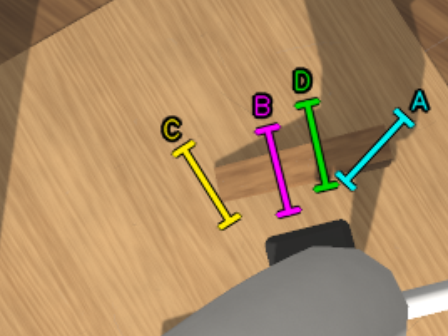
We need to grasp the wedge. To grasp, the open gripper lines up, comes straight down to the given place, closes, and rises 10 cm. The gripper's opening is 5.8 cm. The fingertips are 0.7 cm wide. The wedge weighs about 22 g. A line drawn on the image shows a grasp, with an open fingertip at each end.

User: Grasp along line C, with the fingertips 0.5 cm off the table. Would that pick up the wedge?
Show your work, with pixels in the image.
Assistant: Open fingertips: [183, 148] and [229, 221]
Way in: clear.
Between the pads: nothing. They close 0.2 cm short of it.
Answer: No.
